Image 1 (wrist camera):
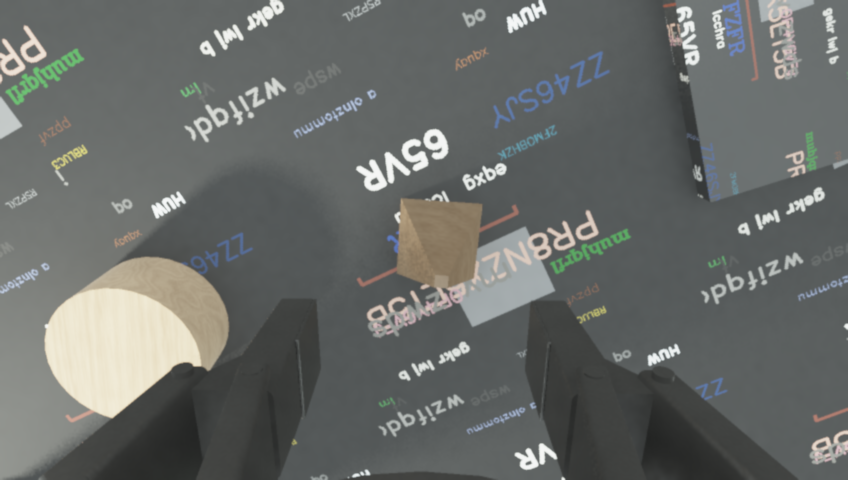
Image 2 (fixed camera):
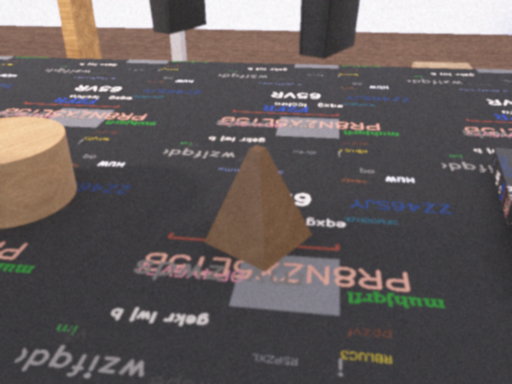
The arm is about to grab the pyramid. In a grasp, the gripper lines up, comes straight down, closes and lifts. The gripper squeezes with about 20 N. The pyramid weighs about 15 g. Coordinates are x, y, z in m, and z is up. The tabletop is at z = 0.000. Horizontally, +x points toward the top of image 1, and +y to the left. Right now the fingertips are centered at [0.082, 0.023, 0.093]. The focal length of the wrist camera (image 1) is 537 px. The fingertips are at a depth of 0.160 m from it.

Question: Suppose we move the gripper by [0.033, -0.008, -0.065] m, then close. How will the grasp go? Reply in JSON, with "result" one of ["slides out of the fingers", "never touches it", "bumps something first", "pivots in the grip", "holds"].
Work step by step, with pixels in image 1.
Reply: Open fingertips: [365, 176] and [524, 178]
Their height above the table: 0.028 m
Way in: clear.
Between the pads: nothing. They close 0.014 m to the side of it.
Answer: {"result": "never touches it"}

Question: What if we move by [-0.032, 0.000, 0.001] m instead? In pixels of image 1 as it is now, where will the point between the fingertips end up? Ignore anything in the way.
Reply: [423, 424]

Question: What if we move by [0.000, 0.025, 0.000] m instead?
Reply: [339, 335]

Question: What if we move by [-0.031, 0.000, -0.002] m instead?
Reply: [423, 416]

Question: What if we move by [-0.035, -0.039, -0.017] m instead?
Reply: [534, 398]
